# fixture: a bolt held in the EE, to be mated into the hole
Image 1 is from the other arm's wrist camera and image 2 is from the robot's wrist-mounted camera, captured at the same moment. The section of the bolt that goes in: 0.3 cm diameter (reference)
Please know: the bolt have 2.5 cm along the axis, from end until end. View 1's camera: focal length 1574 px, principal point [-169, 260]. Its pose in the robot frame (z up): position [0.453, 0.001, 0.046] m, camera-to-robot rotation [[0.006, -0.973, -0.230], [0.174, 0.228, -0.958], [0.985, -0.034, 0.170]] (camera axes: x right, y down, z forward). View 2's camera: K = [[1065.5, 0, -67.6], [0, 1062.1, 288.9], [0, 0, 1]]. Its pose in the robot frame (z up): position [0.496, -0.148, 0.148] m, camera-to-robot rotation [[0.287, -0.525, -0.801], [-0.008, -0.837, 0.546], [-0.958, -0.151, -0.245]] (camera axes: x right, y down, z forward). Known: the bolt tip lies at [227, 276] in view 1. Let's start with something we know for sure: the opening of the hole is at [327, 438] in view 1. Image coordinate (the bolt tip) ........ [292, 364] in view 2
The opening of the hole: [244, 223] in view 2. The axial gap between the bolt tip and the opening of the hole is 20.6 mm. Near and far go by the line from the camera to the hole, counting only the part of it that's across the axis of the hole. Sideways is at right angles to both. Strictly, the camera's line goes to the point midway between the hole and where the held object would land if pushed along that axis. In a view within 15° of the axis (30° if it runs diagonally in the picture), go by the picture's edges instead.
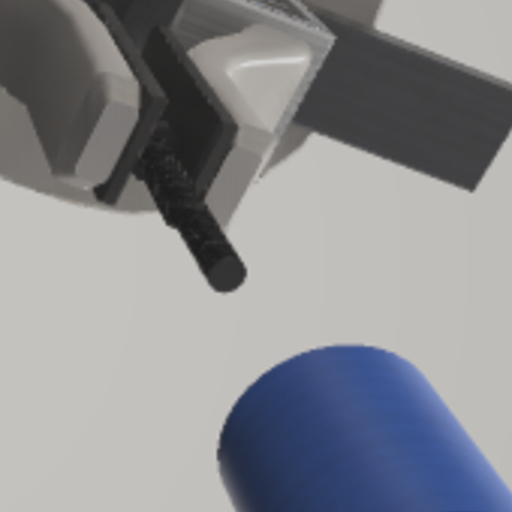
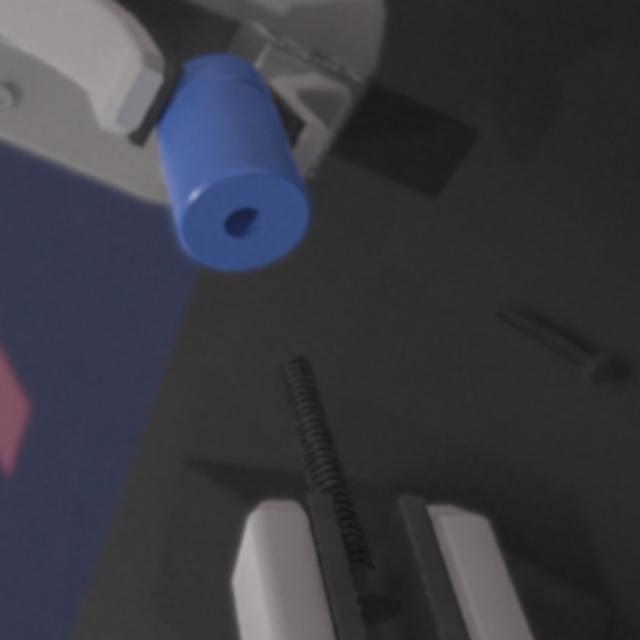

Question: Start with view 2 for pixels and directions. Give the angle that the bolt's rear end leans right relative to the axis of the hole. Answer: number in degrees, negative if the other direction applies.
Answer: 0
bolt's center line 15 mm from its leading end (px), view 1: [175, 190]
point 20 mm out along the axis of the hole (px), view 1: [234, 284]
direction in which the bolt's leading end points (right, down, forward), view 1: [0.05, 0.45, -0.89]
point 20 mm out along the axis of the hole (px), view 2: [285, 361]
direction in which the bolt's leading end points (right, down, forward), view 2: [0.04, -0.67, 0.74]
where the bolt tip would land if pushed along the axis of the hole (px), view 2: [249, 221]
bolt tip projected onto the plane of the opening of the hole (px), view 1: [321, 433]
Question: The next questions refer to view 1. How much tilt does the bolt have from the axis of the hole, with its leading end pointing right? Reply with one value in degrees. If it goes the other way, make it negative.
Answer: 0
